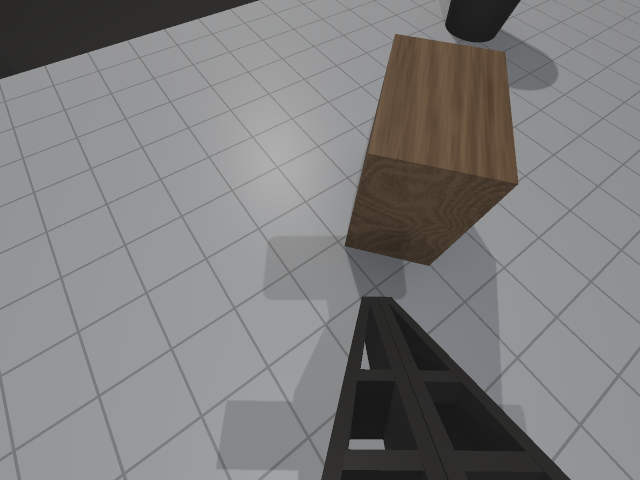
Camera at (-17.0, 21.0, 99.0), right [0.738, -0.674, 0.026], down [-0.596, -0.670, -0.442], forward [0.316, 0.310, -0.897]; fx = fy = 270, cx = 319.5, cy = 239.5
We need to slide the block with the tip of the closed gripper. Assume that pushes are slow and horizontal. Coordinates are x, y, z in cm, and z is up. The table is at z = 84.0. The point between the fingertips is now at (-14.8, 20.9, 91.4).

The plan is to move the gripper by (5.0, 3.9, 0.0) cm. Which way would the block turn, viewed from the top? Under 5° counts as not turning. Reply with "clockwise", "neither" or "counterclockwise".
clockwise
